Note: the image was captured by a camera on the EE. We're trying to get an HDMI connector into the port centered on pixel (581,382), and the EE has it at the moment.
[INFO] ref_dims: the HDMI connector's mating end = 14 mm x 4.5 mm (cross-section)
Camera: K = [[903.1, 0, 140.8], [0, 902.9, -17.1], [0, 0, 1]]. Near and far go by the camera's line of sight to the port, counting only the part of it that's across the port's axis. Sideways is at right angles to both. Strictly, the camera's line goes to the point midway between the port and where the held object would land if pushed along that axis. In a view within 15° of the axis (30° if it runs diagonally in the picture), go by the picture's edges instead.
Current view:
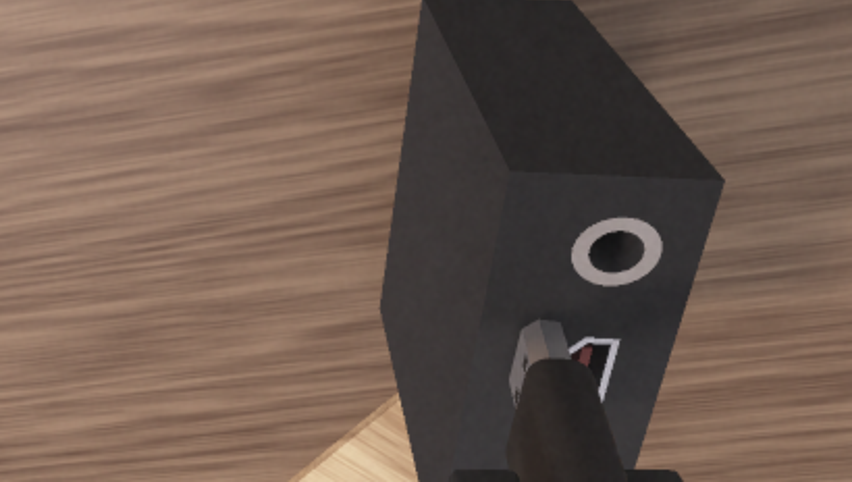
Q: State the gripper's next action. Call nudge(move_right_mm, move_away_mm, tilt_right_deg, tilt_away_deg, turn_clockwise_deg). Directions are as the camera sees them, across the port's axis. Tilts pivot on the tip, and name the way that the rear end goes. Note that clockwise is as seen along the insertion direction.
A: nudge(4.7, 7.9, 6, 0, 0)
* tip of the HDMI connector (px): (532, 355)
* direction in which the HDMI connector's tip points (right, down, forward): [0.17, -0.44, 0.88]
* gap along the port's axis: 0.0006 m
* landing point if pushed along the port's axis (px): (530, 352)
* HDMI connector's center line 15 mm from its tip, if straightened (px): (571, 451)
